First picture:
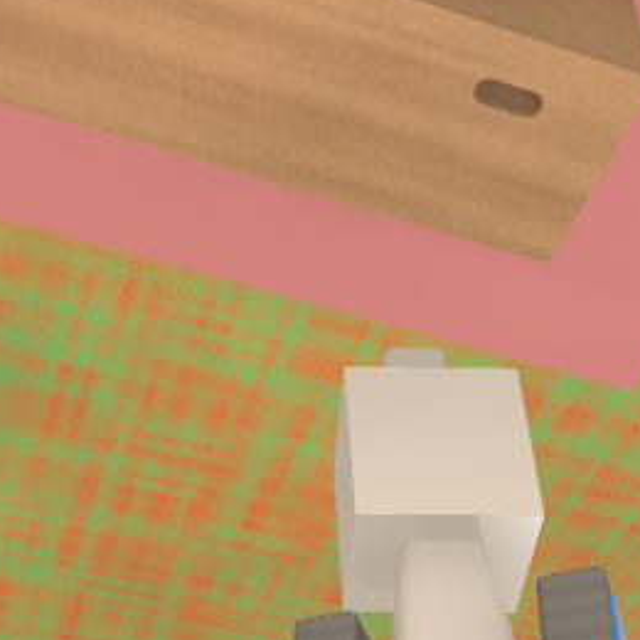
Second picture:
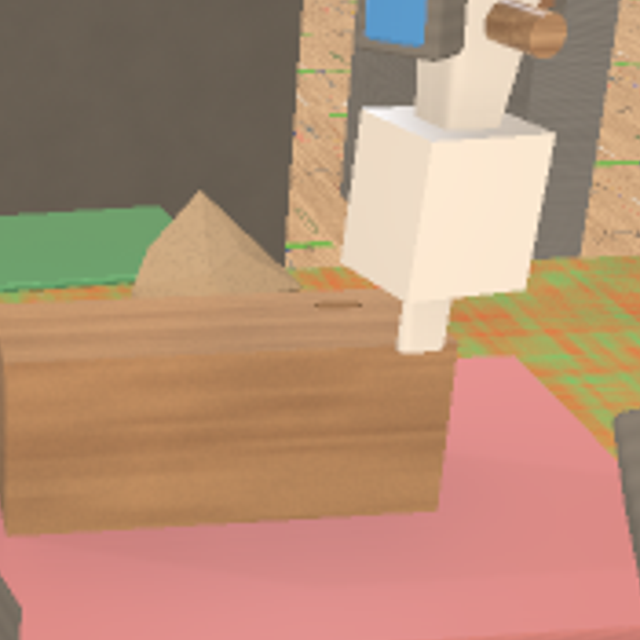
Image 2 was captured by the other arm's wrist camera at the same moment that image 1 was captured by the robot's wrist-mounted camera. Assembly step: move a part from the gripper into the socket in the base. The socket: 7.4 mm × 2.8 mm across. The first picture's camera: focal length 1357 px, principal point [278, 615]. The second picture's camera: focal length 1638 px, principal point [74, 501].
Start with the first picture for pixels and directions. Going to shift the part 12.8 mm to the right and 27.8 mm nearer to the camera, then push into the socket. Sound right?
No. Tilt the part's rear end 2 degrees to the left, pivoting on its tip. Turn it 16 degrees clockwise, as seen from its rear end. Then make that move, and push it straight in.
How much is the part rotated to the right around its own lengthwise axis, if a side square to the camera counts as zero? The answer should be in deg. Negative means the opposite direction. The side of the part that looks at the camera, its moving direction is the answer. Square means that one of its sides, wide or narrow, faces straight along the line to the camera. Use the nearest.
12
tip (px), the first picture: [414, 356]
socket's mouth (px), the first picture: [508, 98]
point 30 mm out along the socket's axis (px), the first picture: [538, 287]
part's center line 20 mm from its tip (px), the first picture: [429, 484]
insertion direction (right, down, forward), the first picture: [0.02, -0.79, 0.62]
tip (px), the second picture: [419, 348]
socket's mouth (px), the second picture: [338, 305]
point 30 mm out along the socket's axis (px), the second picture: [355, 109]
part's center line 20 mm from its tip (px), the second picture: [443, 205]
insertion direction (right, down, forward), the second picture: [-0.01, 0.89, 0.46]
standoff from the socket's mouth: 5.1 mm
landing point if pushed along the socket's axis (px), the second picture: [415, 383]
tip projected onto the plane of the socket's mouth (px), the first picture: [412, 327]
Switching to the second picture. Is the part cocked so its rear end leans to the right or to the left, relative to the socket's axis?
right
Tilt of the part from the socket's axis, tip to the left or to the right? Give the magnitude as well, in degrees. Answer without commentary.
3 degrees left
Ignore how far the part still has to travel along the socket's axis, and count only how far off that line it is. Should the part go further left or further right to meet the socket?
left
